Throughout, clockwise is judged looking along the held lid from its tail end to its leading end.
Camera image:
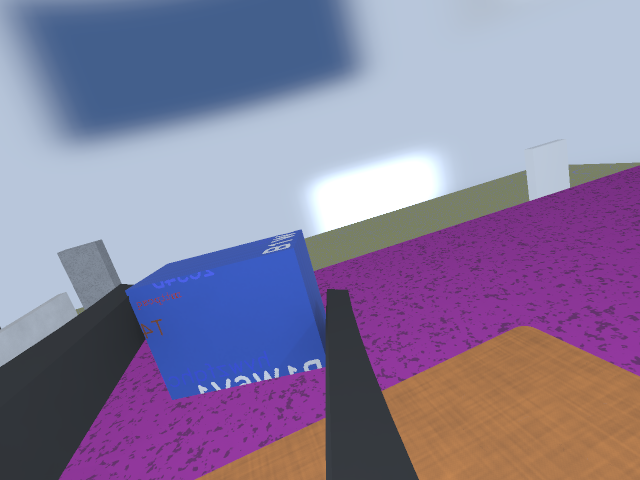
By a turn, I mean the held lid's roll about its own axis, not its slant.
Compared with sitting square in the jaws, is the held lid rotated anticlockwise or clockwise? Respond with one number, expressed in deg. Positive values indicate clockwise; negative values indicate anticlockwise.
-16

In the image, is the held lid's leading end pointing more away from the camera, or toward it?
Away
